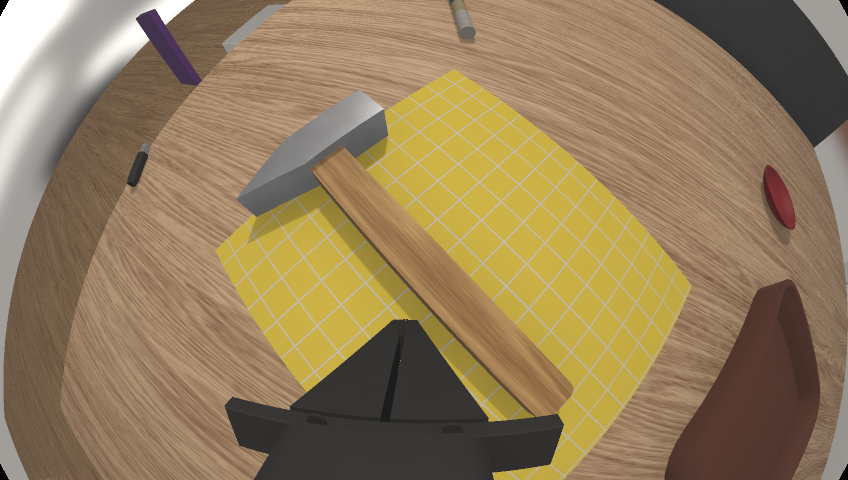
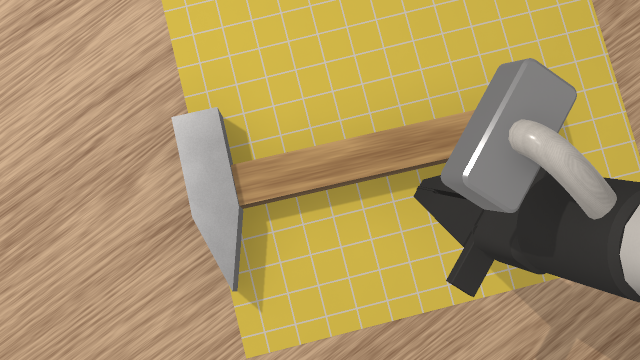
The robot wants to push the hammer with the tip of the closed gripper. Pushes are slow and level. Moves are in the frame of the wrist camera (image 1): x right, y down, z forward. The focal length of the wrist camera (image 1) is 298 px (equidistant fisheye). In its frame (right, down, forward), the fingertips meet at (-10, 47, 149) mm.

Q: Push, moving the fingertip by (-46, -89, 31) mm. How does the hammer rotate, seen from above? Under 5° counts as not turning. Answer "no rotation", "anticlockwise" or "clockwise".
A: anticlockwise

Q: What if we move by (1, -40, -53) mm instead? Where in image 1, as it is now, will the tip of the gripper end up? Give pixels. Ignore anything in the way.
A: (396, 260)

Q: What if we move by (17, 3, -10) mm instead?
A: (440, 343)
